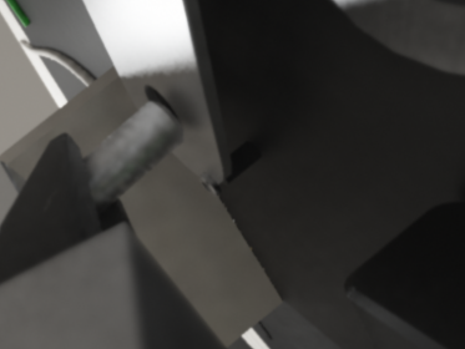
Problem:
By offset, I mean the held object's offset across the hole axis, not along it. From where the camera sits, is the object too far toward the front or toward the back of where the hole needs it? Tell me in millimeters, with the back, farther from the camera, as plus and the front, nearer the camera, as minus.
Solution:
-4.5 mm

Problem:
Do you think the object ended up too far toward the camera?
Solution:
Yes

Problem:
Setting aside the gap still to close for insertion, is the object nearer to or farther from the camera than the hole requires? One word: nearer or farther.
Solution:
nearer

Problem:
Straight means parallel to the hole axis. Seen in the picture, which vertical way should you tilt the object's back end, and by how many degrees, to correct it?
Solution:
Up, 3°

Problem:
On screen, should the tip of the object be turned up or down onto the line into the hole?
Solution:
down

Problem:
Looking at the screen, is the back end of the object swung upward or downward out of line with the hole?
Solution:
downward

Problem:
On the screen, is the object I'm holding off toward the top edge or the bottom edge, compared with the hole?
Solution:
bottom
